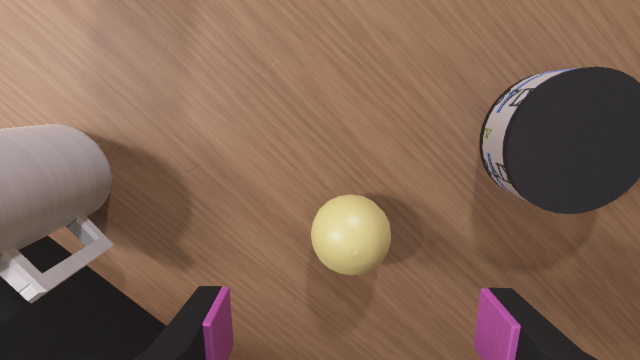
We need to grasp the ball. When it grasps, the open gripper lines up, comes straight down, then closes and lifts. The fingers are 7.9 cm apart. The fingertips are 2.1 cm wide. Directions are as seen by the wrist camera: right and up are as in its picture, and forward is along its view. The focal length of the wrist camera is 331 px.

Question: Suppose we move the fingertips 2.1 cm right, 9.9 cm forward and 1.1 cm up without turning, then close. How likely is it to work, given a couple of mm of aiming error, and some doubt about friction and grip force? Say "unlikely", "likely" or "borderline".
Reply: borderline

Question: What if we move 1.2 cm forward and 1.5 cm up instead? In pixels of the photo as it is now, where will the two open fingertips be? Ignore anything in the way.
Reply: [240, 259] and [460, 260]

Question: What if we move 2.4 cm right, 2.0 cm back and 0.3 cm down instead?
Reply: [301, 356] and [602, 359]

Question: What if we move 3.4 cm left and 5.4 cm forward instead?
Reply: [192, 270] and [354, 271]
